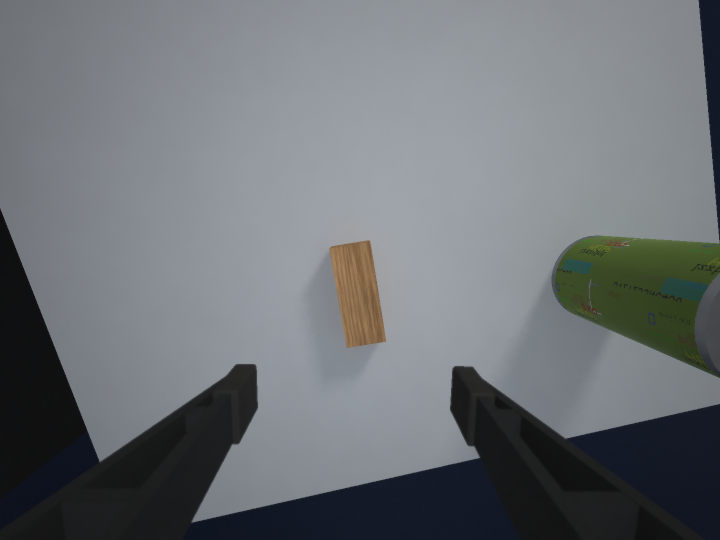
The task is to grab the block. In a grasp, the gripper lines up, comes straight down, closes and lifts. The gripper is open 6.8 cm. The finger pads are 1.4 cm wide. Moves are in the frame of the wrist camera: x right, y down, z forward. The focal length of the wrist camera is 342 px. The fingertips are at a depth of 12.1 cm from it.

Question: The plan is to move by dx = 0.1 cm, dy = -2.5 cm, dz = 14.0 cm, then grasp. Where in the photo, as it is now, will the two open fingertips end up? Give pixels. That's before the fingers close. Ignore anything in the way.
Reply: (314, 291) and (403, 292)

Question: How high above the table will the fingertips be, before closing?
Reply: 1.2 cm

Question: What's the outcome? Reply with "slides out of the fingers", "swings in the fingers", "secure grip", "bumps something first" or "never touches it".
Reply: secure grip
